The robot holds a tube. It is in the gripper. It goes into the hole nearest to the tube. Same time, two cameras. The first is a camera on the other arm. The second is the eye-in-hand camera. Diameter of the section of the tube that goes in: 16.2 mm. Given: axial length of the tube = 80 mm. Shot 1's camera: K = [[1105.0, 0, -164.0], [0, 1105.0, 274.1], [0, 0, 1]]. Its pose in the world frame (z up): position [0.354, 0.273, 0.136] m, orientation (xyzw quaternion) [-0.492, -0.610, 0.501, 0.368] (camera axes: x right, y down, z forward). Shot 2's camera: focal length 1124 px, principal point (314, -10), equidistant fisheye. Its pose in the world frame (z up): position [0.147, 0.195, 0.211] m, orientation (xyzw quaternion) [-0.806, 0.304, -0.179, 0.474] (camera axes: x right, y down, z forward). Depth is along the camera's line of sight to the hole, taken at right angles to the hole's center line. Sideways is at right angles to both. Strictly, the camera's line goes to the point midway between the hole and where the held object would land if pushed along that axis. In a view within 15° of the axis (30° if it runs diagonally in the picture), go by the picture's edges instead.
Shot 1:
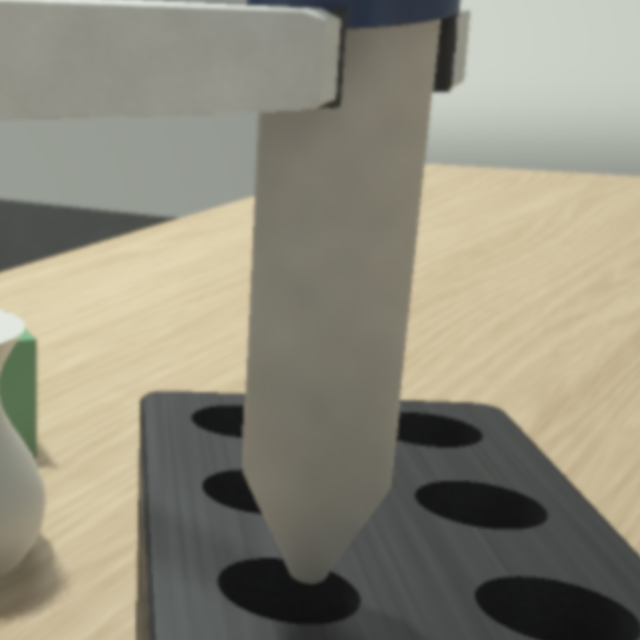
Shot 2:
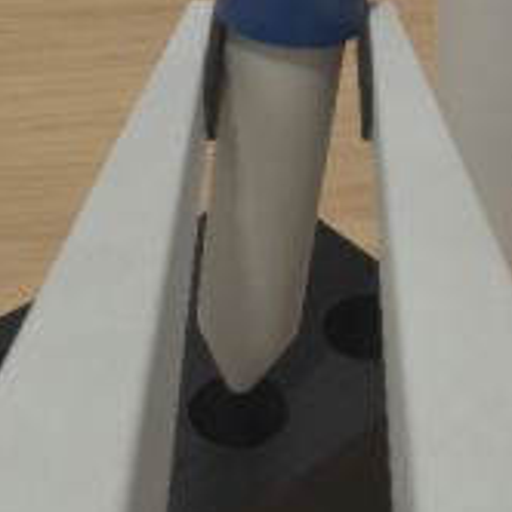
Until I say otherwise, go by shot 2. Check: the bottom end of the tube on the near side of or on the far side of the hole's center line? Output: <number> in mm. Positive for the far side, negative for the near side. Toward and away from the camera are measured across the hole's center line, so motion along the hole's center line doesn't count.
2.6

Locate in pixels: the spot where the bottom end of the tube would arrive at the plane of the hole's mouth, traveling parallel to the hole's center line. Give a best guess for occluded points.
(240, 397)

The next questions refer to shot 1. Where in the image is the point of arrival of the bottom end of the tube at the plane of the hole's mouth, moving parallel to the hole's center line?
(305, 598)

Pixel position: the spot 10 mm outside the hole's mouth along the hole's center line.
(291, 515)

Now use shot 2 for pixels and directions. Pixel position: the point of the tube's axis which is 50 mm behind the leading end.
(273, 132)

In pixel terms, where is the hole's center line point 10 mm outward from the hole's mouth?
(235, 371)

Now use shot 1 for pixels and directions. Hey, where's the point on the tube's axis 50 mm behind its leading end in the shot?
(336, 185)

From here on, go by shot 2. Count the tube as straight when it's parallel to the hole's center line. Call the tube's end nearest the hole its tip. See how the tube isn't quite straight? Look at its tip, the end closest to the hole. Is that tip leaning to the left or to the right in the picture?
Left

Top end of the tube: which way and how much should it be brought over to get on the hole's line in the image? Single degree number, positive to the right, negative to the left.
-8°

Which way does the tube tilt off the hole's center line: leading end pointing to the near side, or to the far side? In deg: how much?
near side, 5°

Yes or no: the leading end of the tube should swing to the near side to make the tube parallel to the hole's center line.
no

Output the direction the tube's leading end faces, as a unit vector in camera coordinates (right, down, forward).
[-0.13, 0.91, 0.40]

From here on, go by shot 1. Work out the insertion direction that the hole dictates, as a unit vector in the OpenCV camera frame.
[0.04, 0.97, 0.23]

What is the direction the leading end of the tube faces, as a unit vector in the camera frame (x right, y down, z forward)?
[0.10, 0.92, 0.37]

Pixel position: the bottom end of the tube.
(307, 572)

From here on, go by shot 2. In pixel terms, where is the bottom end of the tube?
(239, 384)

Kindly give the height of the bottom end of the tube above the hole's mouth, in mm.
3.5 mm

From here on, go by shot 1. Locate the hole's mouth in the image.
(287, 589)

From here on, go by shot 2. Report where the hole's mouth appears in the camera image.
(238, 409)

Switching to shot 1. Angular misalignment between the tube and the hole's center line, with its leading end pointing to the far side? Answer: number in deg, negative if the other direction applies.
9

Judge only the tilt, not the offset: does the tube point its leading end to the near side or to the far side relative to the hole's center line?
far side

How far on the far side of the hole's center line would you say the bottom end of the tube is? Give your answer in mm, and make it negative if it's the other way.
-1.6

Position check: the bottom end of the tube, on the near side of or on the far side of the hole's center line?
near side
